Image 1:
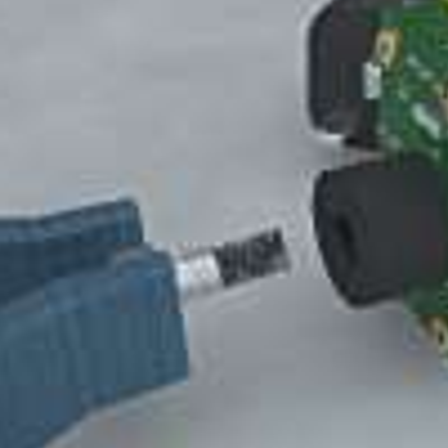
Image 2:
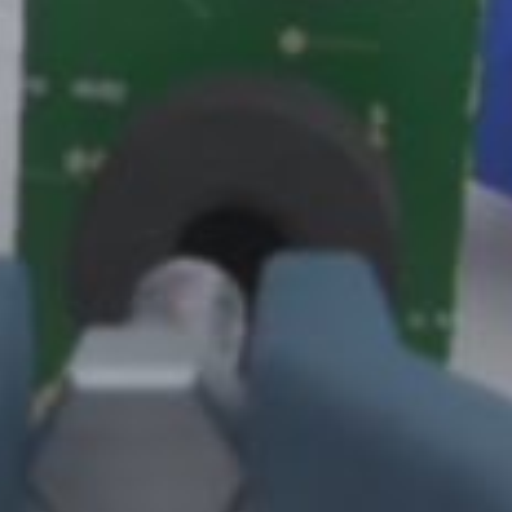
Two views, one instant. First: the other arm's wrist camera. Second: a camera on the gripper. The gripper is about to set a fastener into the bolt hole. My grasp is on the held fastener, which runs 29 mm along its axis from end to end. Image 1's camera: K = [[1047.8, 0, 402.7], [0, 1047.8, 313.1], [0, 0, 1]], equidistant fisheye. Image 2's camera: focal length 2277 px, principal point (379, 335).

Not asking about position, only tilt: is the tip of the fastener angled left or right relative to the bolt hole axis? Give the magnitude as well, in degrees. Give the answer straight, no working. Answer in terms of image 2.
right, 0.7 deg
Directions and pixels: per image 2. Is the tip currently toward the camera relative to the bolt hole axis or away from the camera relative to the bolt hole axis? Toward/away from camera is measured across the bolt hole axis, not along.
away
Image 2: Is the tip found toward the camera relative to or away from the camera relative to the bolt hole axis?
away
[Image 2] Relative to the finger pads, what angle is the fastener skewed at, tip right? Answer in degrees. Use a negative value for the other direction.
+1.5
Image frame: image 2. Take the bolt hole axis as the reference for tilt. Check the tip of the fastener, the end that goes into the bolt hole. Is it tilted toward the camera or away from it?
Toward the camera
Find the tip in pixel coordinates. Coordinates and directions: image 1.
(283, 249)
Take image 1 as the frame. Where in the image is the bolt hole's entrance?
(340, 239)
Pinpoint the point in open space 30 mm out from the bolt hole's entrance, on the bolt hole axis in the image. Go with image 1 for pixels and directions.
(175, 283)
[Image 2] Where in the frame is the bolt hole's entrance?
(231, 272)
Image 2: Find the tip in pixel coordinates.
(189, 313)
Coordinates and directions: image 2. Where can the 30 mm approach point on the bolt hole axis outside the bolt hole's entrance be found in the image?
(200, 398)
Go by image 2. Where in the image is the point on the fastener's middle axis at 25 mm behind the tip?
(144, 447)
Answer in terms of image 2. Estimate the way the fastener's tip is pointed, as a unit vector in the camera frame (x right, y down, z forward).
[0.03, -0.33, 0.94]
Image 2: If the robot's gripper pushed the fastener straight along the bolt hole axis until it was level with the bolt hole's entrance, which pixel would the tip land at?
(199, 276)
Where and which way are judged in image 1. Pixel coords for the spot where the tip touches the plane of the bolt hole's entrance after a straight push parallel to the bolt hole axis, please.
(335, 235)
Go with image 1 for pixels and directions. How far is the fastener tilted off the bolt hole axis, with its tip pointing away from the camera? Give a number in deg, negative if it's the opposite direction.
-2.7
